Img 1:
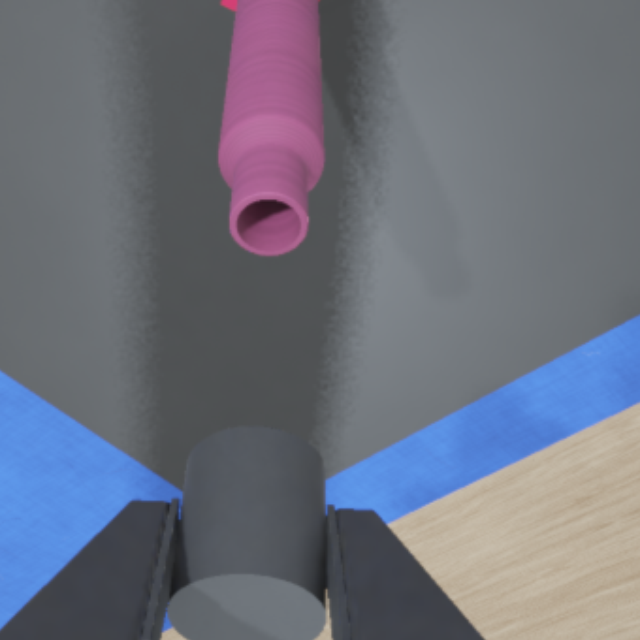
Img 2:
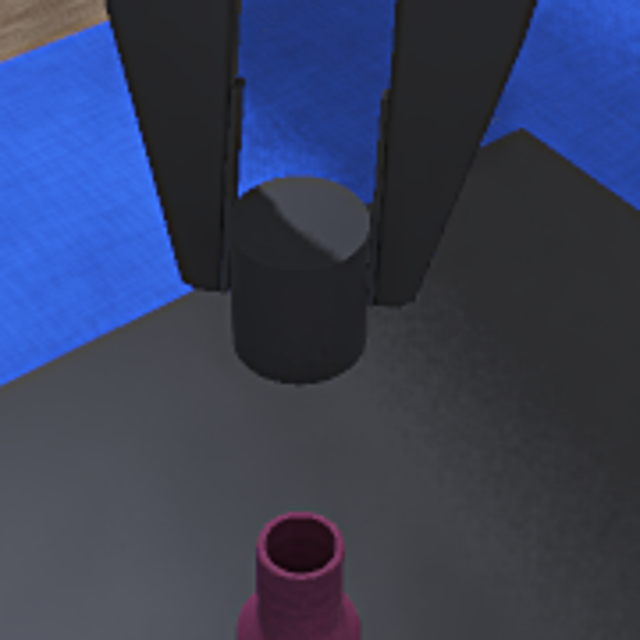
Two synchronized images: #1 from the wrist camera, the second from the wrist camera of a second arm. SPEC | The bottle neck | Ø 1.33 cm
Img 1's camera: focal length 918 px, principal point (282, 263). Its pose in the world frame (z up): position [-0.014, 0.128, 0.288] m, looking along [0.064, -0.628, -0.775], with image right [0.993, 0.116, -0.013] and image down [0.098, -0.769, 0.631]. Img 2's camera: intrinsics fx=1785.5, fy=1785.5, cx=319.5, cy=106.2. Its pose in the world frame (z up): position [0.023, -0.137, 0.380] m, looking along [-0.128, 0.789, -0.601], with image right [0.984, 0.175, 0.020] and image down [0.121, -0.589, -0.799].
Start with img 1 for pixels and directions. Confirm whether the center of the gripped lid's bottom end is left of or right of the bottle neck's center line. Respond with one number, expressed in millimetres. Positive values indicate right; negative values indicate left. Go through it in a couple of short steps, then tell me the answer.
Leading end at (256, 469), bottle neck at (268, 225)
Gap along the axis ≈ 47.5 mm
Pushed straight on, it lands at (266, 244)
Its miss has a component of 1.9 px left
Scale that way ≈ 5.92 px/mm
Offset = 1.9 / 5.92 = 0.3 mm
Final answer: -0.3

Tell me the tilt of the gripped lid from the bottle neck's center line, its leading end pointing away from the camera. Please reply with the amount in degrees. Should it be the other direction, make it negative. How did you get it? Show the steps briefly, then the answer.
If it were straight, the gripped lid would be seen about 52° from end-on
It's seen about 53° from end-on
Its rear end leans 53 - 52 = 1° farther from the camera, so its leading end points closer to the camera
Final answer: -1

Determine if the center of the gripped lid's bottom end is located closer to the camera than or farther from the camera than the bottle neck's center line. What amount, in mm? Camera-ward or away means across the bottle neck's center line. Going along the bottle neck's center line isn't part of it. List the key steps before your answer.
Img 1: leading end at (256, 469), bottle neck at (268, 225)
Img 2: leading end at (299, 336), bottle neck at (300, 544)
Let g be the gap along the axis, d the offset away from img 1's camera, and s the offset to the right in img 1
s ≈ -0.3 mm
In img 1 it looks 31.7 mm out along the axis: 0.6 g + 0.8 d = 31.7
In img 2 it looks 27.0 mm out along the axis: 0.63 g - 0.77 d - 0.07 s = 27.0
Solving: g = 47.6 mm, d = 3.9 mm
Final answer: farther, 3.9 mm
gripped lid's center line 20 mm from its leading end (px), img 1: (247, 613)
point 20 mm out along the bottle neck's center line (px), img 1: (265, 305)
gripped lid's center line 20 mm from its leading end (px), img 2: (298, 224)
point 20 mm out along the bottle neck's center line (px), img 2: (302, 454)
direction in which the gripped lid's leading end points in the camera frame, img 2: [0.00, 0.79, 0.62]
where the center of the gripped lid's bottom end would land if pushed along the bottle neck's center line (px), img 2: (295, 565)

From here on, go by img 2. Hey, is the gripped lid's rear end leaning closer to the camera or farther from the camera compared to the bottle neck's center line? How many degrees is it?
closer, 1 degree

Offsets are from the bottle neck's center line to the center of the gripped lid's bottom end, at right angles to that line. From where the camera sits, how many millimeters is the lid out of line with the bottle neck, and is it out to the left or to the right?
0.7 mm, to the left
